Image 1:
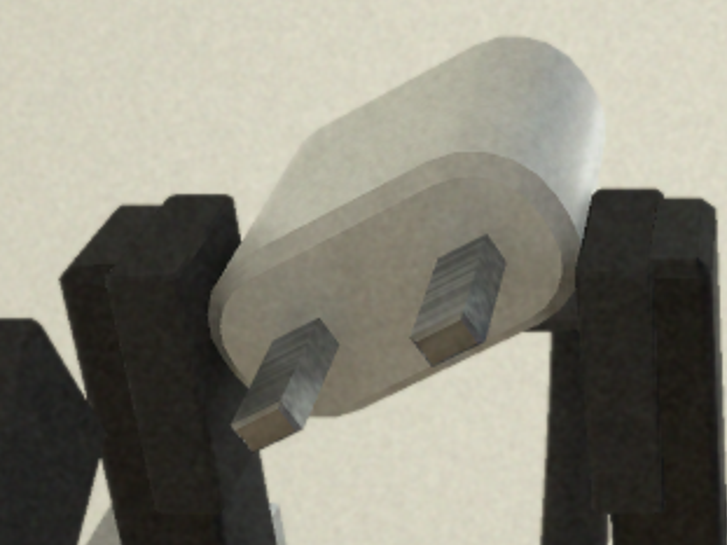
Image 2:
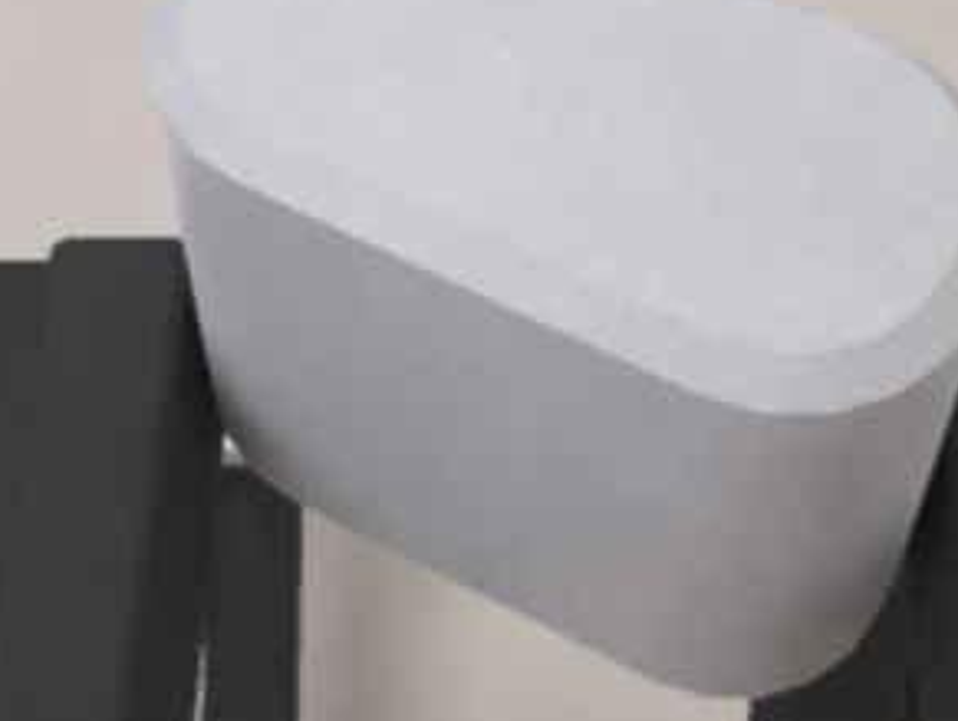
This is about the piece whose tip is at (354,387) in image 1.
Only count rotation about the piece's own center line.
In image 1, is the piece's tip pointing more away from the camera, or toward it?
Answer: toward
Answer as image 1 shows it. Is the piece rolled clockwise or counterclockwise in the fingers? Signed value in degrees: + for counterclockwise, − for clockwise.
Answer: 27
